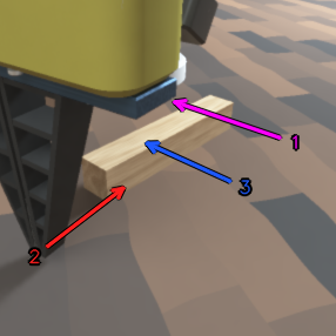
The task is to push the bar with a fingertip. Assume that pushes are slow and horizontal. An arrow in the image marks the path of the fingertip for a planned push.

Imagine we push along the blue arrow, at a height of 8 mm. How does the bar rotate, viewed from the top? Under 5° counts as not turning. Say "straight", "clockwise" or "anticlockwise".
clockwise
